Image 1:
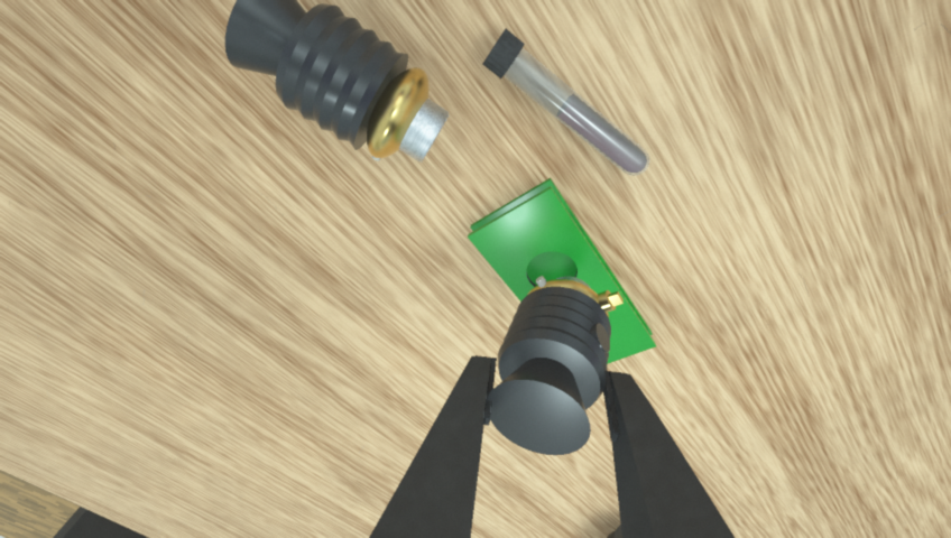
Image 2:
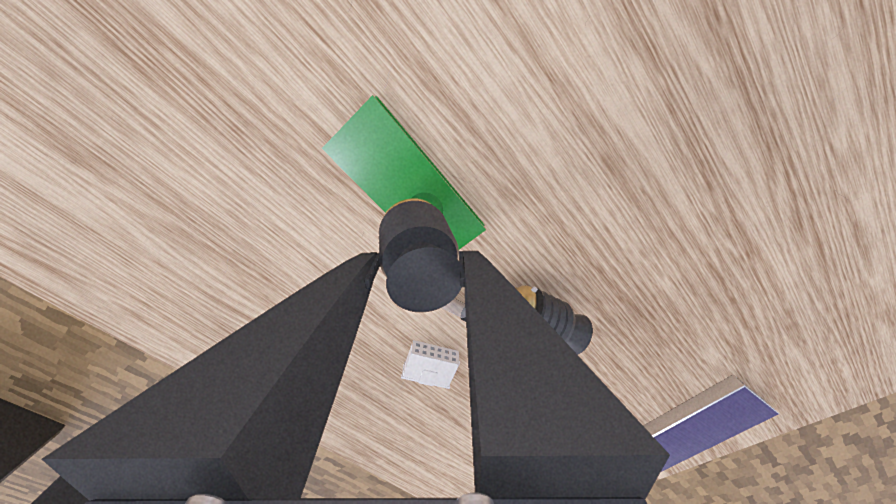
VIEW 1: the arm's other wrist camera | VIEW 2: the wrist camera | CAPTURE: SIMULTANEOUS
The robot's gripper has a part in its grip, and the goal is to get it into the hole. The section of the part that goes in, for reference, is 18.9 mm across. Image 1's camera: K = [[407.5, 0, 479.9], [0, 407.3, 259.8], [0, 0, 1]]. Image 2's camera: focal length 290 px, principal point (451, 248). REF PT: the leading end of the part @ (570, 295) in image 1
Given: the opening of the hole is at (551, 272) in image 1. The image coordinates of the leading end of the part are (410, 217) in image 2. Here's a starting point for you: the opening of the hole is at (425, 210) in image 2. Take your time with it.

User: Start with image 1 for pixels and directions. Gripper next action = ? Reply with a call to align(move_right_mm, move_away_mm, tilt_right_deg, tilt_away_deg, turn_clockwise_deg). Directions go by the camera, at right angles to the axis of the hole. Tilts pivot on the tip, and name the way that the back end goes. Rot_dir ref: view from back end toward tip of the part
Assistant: align(-6.7, -2.0, 12, 5, 0)
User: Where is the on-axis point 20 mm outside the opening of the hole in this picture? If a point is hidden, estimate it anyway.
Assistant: (553, 302)
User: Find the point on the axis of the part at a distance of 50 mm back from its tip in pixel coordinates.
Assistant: (544, 388)
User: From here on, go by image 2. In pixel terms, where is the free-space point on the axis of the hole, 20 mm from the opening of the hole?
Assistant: (421, 222)
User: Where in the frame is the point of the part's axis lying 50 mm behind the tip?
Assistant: (422, 265)
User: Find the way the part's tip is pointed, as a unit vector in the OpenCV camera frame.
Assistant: [-0.21, -0.48, 0.85]
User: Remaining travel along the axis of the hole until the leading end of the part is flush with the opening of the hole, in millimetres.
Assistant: 13.6 mm
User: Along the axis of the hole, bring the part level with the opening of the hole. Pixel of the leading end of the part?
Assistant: (413, 209)
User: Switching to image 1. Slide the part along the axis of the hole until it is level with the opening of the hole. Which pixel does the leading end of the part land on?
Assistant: (567, 275)
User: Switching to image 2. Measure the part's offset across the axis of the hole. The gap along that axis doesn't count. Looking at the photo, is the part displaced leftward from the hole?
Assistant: Yes
